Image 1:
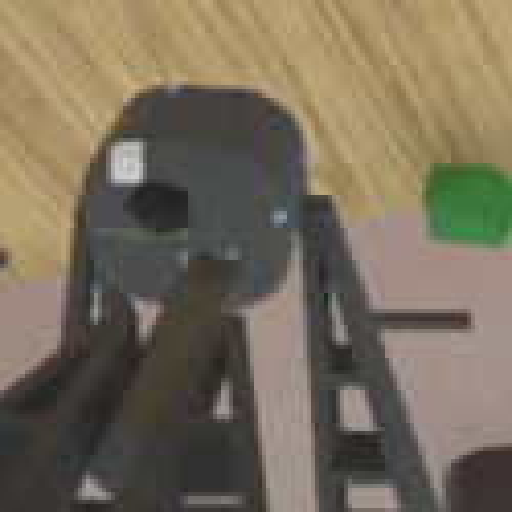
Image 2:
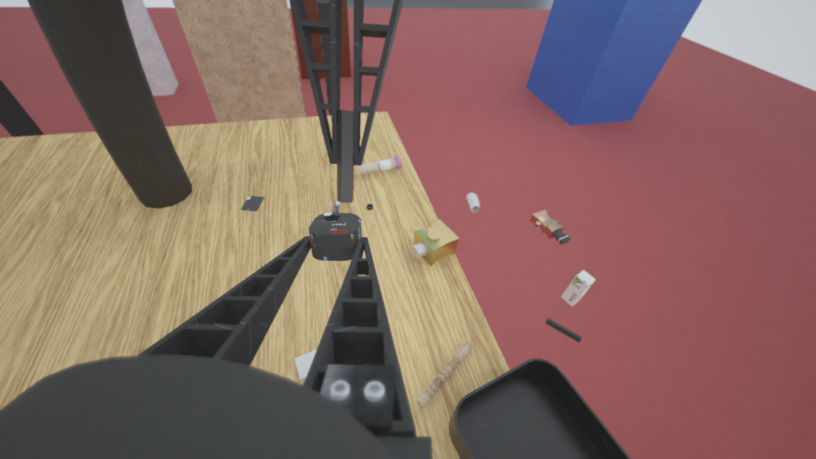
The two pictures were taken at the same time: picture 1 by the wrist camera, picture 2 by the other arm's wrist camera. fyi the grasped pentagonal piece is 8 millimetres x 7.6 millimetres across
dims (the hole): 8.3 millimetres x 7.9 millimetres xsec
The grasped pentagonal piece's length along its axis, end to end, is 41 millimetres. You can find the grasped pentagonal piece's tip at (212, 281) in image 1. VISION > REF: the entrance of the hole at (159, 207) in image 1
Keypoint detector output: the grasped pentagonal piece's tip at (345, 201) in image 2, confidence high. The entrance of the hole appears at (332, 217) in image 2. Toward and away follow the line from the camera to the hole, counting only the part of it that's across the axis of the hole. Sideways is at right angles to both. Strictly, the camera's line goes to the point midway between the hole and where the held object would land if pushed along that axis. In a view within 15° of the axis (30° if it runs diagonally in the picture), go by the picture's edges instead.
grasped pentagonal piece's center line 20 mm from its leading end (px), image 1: (175, 361)
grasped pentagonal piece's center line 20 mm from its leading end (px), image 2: (346, 159)
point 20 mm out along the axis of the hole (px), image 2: (328, 180)
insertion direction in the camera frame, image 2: [-0.01, 0.90, 0.44]
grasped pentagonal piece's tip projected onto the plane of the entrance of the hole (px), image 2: (347, 220)
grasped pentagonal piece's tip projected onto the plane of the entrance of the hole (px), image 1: (232, 233)
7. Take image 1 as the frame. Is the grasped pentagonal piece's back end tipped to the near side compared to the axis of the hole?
yes
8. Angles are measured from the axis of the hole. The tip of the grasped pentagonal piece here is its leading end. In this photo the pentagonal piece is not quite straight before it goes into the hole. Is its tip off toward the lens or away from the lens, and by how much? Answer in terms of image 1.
Away from the lens, 9°
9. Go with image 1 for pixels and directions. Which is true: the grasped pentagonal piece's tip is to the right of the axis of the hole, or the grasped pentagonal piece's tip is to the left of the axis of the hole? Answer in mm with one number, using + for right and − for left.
+8.9
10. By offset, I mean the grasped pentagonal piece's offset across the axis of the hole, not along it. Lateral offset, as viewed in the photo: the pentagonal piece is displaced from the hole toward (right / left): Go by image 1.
Right
